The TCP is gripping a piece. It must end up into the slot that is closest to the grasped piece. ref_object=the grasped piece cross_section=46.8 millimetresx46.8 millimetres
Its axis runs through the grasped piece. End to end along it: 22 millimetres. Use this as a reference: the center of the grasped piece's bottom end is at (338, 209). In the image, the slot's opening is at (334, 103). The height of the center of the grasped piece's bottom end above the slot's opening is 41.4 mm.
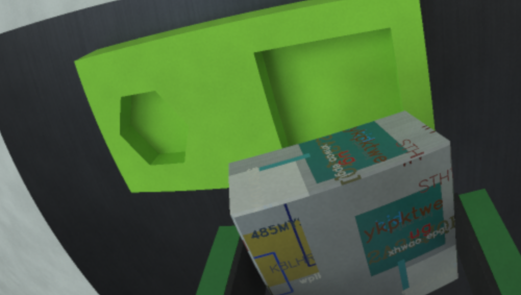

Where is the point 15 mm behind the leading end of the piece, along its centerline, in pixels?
(357, 242)
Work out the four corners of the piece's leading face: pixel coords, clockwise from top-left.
(231, 163), (402, 112), (419, 236), (285, 285)
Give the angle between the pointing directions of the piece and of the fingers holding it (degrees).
18.7
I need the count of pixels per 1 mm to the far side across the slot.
2.5
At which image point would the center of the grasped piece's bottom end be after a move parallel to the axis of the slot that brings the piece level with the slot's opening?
(340, 135)
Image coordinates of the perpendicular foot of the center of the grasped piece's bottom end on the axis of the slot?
(329, 172)
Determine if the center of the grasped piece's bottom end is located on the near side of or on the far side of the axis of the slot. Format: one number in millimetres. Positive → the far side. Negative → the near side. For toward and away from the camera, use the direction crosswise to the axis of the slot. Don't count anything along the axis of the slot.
12.9
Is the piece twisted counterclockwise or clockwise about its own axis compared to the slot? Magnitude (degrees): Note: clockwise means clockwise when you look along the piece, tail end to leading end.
1.1° clockwise
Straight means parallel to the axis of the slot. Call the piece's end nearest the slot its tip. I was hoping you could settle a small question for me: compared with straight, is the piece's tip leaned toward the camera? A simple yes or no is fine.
No
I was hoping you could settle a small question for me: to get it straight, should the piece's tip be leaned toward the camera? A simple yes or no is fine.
Yes
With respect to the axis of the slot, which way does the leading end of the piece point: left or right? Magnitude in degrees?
17.5° left
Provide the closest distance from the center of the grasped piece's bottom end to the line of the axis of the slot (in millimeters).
13.2
